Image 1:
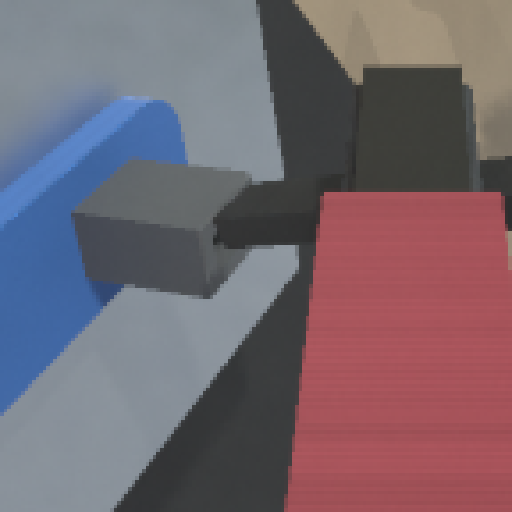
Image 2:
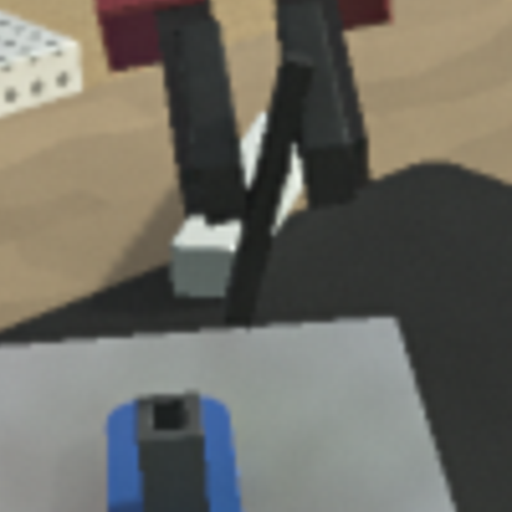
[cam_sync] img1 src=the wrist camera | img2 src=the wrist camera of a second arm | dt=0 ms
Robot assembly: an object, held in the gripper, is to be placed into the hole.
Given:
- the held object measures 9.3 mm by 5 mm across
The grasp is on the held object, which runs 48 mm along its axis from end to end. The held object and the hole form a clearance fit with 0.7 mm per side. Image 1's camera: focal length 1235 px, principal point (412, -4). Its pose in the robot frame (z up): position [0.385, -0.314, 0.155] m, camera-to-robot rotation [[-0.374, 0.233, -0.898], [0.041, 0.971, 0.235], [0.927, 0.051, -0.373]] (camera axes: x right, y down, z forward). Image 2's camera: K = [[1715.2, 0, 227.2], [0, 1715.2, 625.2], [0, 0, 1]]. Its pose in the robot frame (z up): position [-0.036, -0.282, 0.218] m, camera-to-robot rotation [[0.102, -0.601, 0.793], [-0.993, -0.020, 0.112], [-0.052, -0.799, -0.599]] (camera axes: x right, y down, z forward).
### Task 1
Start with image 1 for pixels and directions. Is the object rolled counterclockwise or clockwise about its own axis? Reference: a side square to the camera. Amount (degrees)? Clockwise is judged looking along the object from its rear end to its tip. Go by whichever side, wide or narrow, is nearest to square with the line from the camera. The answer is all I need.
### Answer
29° counterclockwise
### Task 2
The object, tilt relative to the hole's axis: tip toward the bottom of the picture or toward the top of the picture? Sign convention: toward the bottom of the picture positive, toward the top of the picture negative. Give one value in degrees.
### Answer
9
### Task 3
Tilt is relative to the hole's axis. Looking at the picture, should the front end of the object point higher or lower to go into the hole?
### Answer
higher
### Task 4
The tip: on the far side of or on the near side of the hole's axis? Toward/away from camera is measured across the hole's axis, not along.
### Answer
near side
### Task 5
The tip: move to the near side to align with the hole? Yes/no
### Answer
no
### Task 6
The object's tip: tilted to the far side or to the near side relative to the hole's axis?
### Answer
far side
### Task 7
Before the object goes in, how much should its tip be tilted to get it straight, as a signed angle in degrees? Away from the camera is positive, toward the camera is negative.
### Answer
-15°
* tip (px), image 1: (239, 215)
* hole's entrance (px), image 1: (233, 234)
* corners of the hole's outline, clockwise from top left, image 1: (246, 198), (252, 232), (219, 271), (212, 236)
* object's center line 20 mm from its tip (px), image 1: (355, 205)
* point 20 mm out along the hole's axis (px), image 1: (352, 251)
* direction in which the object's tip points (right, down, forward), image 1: [-0.81, 0.16, 0.56]
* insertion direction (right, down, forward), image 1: [-0.93, -0.05, 0.37]
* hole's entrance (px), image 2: (168, 415)
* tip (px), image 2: (236, 318)
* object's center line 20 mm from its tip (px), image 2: (260, 214)
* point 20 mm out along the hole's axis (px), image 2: (160, 315)
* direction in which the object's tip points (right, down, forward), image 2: [-0.22, 0.86, 0.47]
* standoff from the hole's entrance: 11 mm
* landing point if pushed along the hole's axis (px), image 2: (238, 372)
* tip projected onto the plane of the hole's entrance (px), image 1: (168, 206)
